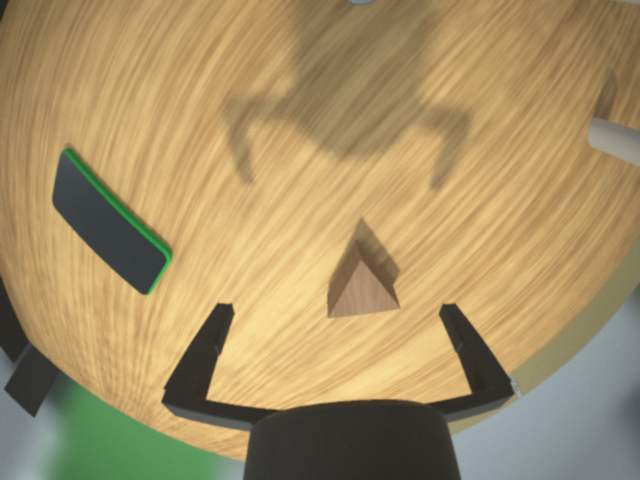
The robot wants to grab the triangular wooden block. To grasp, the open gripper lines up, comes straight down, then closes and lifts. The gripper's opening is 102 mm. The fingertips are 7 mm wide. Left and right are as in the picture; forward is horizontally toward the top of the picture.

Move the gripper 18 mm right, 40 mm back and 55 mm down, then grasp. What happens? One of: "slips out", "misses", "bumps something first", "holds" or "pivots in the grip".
holds

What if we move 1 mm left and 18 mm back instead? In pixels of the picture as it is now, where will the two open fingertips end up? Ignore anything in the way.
(239, 331) and (429, 331)

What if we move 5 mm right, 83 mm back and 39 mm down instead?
(275, 347) and (400, 346)

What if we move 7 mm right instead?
(247, 309) and (452, 307)
